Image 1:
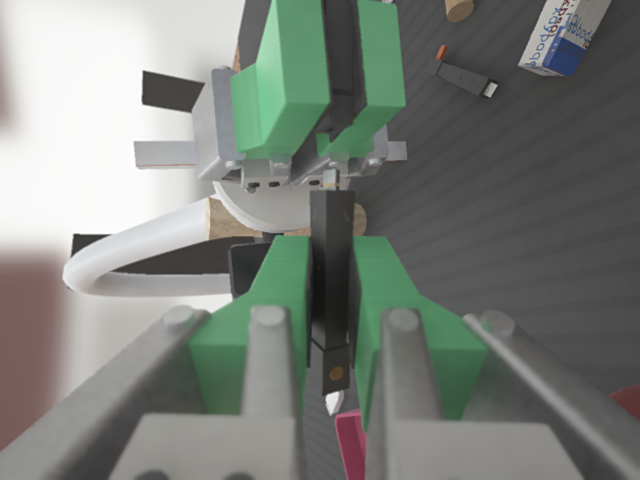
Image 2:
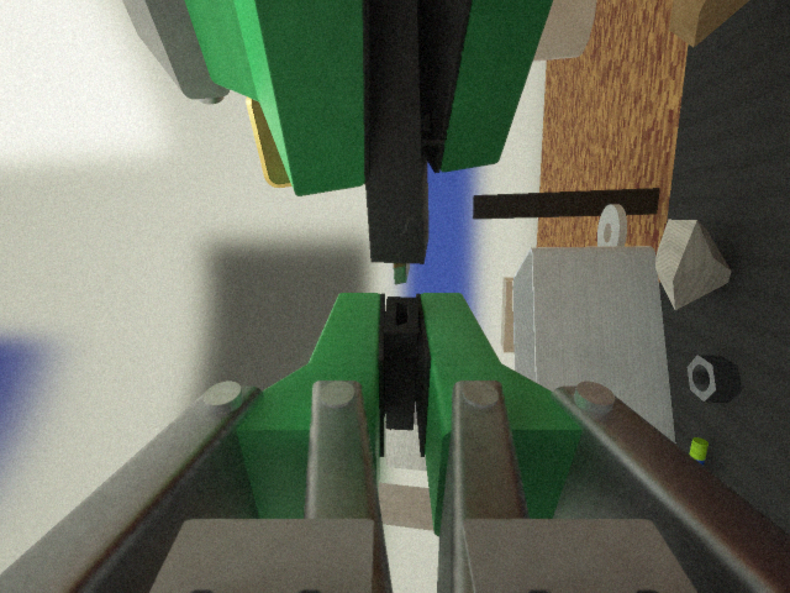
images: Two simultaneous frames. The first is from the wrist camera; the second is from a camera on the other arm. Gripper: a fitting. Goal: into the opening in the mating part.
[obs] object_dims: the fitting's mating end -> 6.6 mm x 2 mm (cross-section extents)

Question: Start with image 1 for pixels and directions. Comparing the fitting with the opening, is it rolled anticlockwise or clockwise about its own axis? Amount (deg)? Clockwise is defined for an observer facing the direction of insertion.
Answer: 6° clockwise

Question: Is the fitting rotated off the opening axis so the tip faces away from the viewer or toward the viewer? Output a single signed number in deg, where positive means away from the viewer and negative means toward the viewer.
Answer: 1

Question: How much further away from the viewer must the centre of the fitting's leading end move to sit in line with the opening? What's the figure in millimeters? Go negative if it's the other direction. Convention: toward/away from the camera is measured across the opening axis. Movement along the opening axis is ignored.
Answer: -1.3

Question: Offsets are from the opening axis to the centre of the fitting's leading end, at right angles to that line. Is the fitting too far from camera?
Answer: Yes

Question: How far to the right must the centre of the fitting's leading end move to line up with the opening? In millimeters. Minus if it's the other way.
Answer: 0.5

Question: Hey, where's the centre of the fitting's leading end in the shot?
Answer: [332, 170]

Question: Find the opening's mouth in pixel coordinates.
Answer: [332, 129]

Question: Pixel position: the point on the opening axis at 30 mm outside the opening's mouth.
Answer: [336, 247]

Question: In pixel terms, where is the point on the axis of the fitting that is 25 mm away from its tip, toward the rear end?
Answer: [330, 264]

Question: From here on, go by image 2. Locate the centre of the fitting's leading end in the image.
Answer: [402, 274]

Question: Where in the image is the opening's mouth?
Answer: [401, 313]

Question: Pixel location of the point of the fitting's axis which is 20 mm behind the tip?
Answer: [397, 156]

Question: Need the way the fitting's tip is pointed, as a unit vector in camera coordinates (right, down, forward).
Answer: [0.06, 0.81, 0.59]

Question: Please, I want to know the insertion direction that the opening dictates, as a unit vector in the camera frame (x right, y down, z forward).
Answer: [0.01, 0.80, 0.59]

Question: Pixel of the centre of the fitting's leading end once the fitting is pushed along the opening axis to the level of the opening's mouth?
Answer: [402, 318]

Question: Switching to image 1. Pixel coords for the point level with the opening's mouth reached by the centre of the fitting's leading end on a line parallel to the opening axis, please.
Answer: [330, 130]
